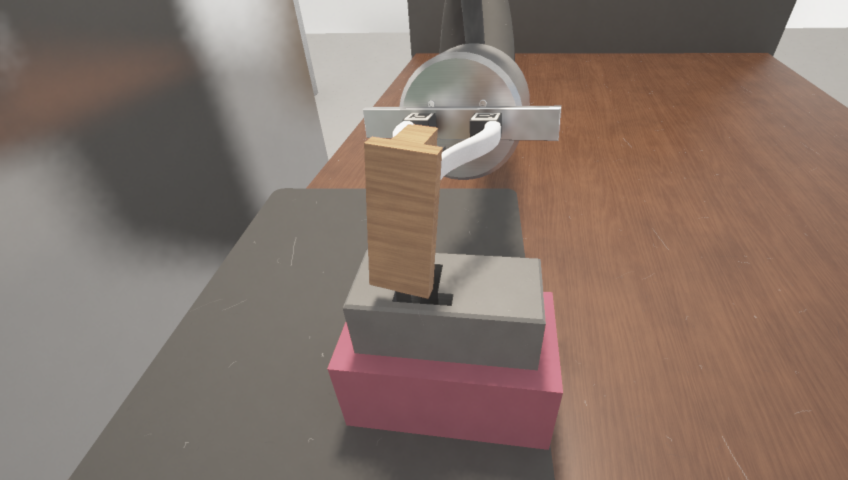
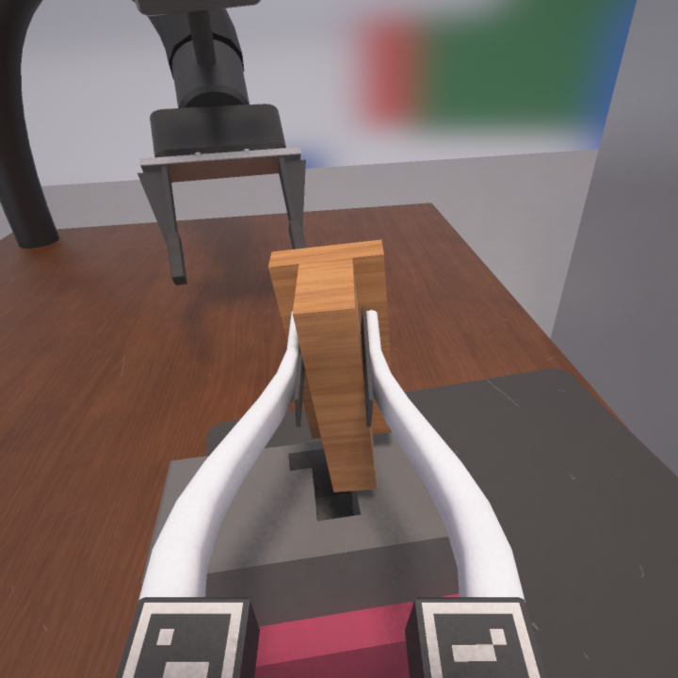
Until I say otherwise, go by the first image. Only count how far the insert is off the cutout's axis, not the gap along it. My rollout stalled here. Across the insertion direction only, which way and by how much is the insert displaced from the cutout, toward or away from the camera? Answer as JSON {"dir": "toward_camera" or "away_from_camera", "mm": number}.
{"dir": "toward_camera", "mm": 1.6}
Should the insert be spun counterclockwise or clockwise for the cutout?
Counterclockwise
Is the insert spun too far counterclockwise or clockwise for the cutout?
Clockwise
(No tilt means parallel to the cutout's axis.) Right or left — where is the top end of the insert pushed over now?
It is pushed over to the right.
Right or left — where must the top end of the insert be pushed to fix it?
It must be pushed to the left.
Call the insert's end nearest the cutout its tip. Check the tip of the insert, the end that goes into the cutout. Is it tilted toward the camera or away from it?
Toward the camera
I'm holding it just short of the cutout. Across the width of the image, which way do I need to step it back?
To the right.
